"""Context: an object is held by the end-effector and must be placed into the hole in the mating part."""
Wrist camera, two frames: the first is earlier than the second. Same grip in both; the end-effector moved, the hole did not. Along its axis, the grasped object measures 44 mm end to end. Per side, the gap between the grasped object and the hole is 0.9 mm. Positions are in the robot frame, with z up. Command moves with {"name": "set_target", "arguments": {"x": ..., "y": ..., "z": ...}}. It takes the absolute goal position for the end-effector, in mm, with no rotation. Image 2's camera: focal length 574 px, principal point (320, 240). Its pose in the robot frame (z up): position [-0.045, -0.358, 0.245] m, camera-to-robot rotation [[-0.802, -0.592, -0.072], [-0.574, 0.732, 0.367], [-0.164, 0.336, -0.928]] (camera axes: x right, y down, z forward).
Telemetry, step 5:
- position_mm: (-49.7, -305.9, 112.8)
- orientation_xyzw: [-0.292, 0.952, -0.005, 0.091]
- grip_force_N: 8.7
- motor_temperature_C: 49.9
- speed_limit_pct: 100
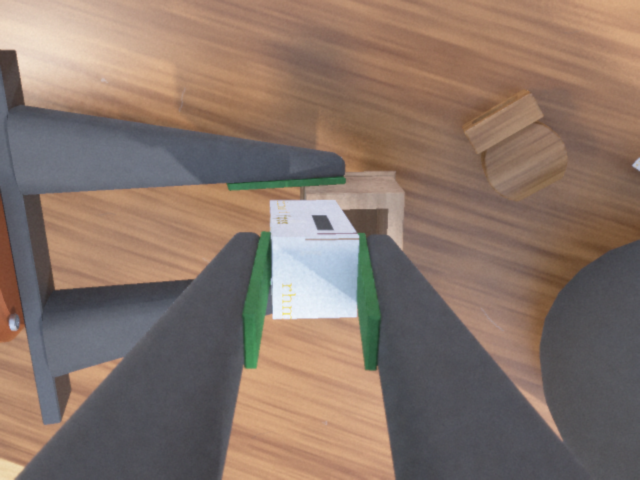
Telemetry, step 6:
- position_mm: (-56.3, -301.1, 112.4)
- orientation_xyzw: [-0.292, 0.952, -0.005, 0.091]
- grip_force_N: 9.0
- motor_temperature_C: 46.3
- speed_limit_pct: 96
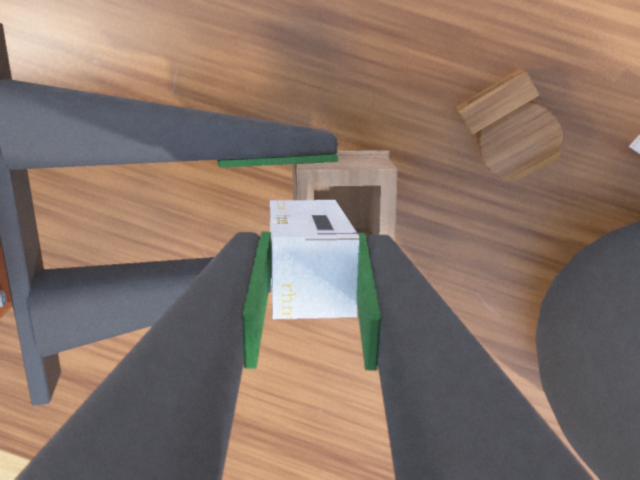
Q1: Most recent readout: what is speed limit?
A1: 96%
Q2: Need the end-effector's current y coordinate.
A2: -301.1
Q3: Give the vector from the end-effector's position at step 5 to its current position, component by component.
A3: (-6.6, 4.8, -0.4)
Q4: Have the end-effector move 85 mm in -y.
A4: {"name": "set_target", "arguments": {"x": -56.3, "y": -386.1, "z": 112.4}}
